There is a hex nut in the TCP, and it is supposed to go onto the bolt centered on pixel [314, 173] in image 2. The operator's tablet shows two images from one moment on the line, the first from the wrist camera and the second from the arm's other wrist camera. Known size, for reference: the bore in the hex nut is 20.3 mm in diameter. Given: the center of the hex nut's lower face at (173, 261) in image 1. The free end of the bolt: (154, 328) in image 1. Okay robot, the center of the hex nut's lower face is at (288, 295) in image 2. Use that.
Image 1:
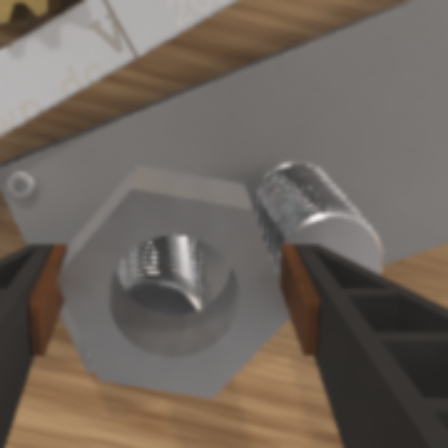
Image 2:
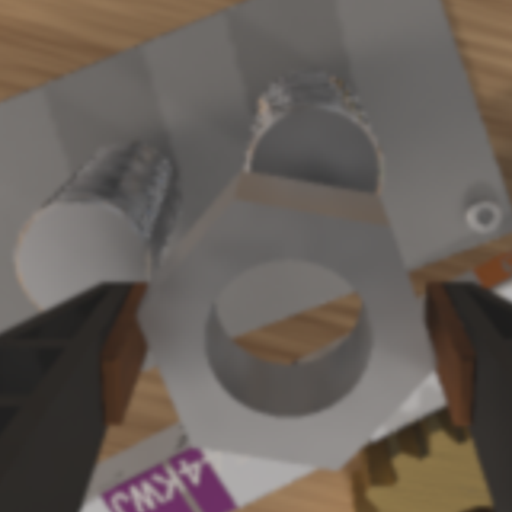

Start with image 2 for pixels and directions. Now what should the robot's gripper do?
Shift the hex nut 0.004 m to the right and 0.016 m toward the top of the picture. Then slide it straight on.
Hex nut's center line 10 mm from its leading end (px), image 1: (173, 282)
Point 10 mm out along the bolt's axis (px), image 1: (153, 352)
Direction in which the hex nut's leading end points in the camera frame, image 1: [0.00, -0.28, 0.96]
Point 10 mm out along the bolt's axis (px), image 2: (316, 189)
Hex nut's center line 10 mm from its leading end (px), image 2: (288, 320)
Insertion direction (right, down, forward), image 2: [0.00, -0.28, 0.96]
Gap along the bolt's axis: 0.006 m
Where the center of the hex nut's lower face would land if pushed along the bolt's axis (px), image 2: (288, 281)
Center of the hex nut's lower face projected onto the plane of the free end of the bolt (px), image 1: (173, 250)
